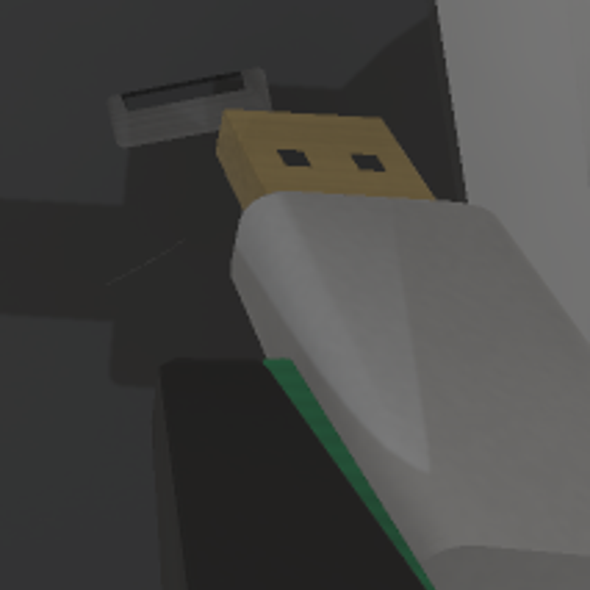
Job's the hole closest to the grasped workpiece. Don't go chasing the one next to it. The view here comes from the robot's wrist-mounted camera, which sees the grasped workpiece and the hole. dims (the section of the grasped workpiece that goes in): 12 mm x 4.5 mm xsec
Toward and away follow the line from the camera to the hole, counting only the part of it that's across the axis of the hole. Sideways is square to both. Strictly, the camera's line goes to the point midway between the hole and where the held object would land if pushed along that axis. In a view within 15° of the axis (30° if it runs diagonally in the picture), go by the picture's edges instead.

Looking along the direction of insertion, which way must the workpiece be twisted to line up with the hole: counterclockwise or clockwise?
counterclockwise
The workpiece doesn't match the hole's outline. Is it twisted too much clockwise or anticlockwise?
clockwise
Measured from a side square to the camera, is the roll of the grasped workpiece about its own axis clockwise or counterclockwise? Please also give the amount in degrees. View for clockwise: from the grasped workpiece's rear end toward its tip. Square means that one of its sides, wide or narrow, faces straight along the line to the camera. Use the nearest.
32° clockwise
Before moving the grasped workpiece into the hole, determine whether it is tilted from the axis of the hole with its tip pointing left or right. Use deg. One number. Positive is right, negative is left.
2
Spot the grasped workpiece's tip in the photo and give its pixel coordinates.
(296, 134)
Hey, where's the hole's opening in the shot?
(189, 108)
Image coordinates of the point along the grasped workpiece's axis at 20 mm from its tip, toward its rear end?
(412, 336)
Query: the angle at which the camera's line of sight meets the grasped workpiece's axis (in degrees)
42
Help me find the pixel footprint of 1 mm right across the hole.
12.3
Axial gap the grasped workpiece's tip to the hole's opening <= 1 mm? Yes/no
no
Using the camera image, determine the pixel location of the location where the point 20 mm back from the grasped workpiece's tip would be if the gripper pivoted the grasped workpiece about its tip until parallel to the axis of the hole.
(415, 324)
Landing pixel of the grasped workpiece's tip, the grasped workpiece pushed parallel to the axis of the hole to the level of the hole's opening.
(275, 100)
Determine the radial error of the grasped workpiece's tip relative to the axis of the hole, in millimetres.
6.8
